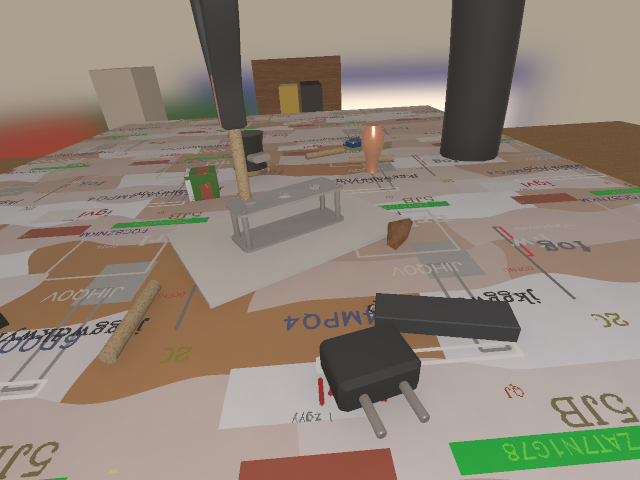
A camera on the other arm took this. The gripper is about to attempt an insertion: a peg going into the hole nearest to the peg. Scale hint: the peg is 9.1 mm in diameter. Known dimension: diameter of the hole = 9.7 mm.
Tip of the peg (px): [245, 198]
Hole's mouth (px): [250, 204]
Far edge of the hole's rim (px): [250, 202]
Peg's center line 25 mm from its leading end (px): [240, 166]
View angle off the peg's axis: 70 degrees
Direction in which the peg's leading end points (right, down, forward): [0.05, 0.87, 0.50]
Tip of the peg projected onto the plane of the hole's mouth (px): [246, 205]
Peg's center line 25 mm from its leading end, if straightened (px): [240, 166]

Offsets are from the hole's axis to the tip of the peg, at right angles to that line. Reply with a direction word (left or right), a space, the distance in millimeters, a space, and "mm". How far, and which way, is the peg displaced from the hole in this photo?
left 3.1 mm

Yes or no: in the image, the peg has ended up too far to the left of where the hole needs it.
Yes
